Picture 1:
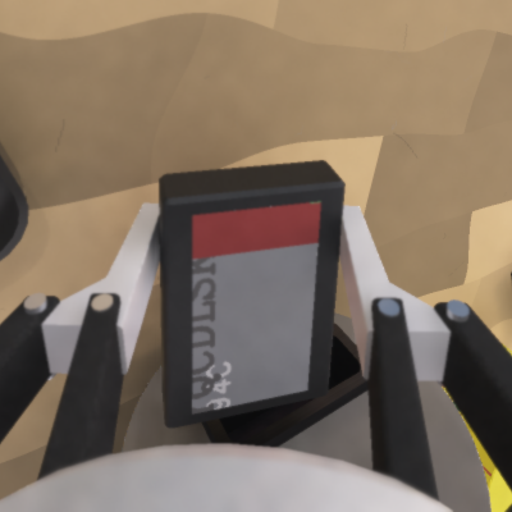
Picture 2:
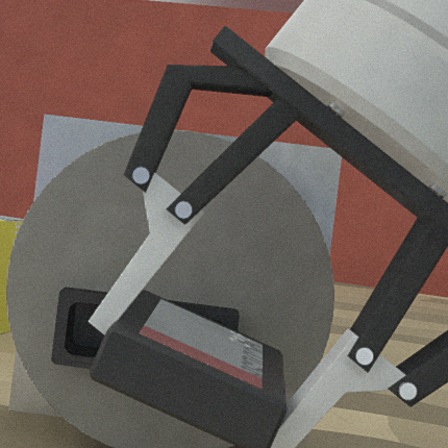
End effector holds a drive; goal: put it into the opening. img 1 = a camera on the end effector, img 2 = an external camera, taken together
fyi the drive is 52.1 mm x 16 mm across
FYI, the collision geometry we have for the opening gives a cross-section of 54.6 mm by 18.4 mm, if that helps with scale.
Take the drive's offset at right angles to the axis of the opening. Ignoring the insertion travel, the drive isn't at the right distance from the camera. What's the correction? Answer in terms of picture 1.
Move it farther from the camera.
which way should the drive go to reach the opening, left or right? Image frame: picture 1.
right
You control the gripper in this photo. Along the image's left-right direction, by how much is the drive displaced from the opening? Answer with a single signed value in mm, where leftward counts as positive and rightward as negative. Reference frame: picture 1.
+14.8 mm
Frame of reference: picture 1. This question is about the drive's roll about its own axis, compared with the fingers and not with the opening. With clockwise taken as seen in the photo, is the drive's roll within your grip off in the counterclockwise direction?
Yes
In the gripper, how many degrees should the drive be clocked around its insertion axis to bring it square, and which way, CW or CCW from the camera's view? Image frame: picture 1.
15.4° CW
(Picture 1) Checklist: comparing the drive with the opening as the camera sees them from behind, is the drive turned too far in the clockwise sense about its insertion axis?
Yes
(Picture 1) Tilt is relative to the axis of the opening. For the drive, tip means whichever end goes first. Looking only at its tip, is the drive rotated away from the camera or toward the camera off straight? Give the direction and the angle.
Toward the camera, 2.4°
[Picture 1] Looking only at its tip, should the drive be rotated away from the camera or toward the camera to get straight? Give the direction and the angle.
Away from the camera, 2.4°
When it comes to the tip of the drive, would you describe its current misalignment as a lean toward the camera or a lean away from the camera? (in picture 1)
Toward
